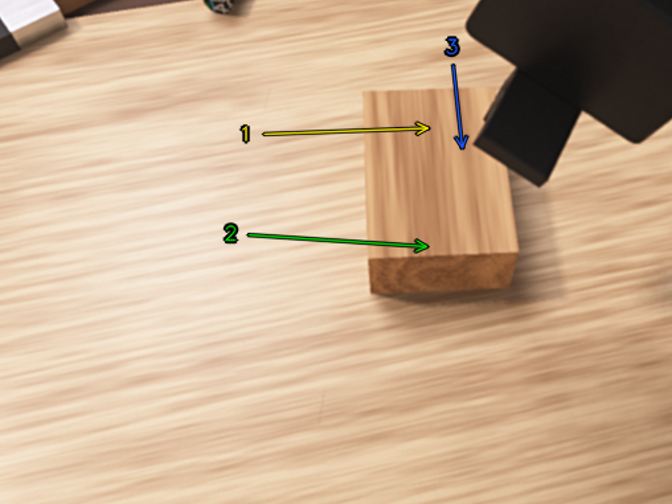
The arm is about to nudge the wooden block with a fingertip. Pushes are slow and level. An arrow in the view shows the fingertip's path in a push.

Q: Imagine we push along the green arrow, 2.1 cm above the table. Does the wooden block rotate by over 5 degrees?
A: Yes.
